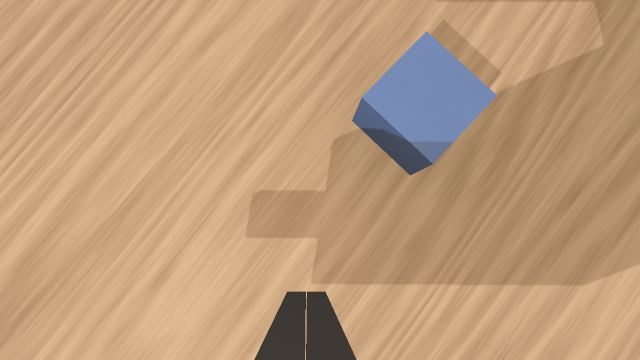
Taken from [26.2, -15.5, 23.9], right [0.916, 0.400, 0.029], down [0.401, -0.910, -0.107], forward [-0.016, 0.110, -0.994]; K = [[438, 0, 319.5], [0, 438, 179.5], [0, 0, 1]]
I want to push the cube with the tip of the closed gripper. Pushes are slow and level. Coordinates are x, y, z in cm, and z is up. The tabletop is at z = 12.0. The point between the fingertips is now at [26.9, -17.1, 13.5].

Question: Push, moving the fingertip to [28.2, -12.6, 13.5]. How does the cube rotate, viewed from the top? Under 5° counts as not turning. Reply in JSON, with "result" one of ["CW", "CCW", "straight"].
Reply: {"result": "CCW"}

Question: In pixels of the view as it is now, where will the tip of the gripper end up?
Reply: [429, 150]

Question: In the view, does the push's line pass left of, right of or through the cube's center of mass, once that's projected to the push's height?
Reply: Right of it

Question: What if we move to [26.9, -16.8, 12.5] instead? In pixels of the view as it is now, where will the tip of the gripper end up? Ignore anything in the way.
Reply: [310, 287]
